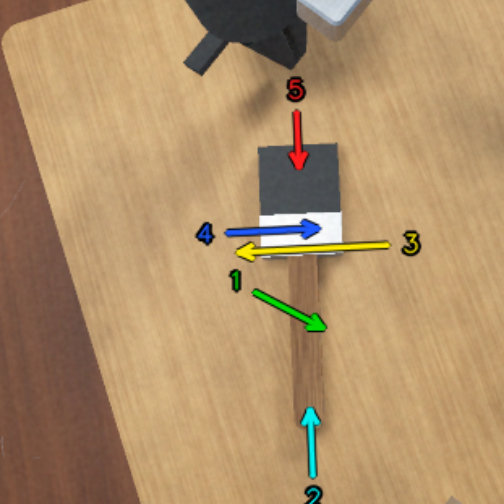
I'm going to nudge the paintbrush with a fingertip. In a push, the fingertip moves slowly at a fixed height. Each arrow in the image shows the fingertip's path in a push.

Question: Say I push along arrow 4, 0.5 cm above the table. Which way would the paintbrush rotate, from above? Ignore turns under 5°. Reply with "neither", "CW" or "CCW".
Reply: CW
